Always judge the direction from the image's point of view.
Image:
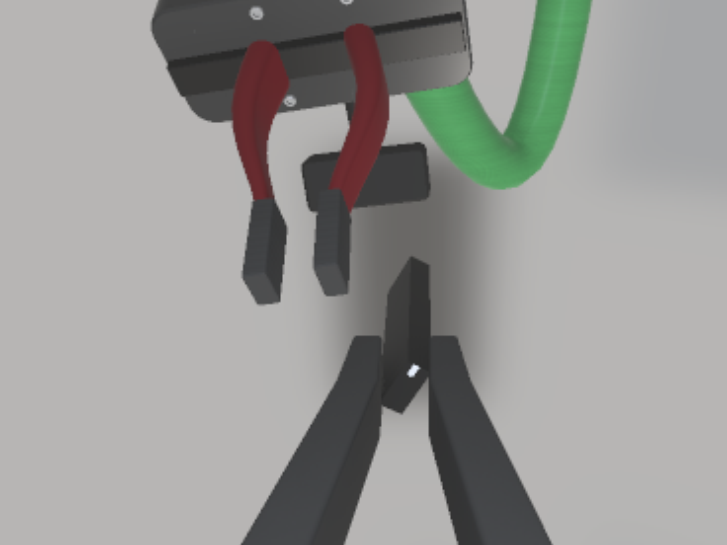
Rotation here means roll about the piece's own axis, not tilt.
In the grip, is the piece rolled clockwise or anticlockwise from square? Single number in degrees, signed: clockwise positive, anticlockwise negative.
30
